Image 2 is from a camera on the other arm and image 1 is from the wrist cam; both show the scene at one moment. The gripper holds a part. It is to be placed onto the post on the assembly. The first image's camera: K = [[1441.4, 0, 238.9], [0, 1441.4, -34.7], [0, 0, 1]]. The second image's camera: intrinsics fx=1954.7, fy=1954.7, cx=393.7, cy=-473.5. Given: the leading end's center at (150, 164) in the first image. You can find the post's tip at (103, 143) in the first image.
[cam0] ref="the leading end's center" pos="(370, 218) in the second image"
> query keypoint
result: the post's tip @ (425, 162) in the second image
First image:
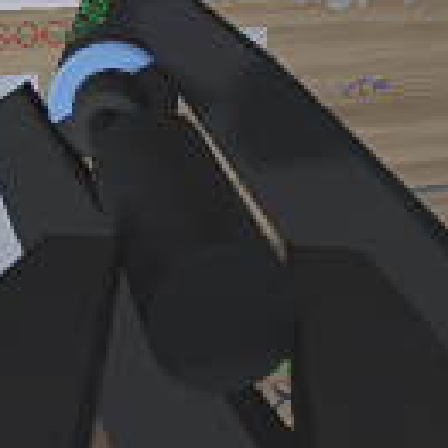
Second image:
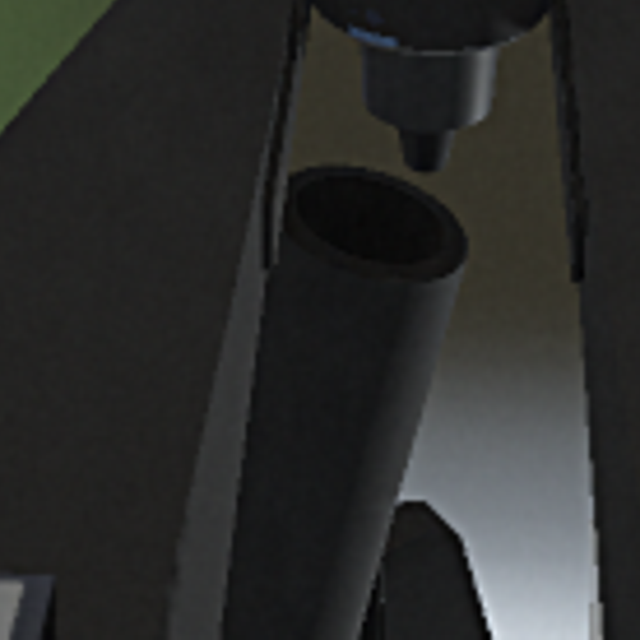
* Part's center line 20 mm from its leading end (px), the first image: (176, 218)
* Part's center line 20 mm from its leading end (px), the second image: (304, 459)
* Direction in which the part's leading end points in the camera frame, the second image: [0.25, -0.95, -0.17]
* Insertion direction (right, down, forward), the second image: [0.02, -0.98, -0.20]
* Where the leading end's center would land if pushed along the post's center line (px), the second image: (371, 196)
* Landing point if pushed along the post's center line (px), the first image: (151, 158)
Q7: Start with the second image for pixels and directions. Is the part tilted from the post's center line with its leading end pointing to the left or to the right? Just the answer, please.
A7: Right
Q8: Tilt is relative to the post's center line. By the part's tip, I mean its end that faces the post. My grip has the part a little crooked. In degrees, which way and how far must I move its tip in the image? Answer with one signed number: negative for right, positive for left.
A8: 13.0°
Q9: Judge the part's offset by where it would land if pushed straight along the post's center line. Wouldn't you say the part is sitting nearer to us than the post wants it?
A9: Yes
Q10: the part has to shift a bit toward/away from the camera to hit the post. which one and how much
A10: away, 5 mm
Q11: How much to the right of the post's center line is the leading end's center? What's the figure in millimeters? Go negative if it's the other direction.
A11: -4
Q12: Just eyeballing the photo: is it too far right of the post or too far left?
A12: It's too far left.
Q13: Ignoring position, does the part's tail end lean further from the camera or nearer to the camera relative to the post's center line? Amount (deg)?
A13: 1.6 degrees nearer
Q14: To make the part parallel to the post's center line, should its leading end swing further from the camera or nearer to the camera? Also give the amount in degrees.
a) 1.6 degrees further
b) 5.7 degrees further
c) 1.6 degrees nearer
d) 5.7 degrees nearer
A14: c
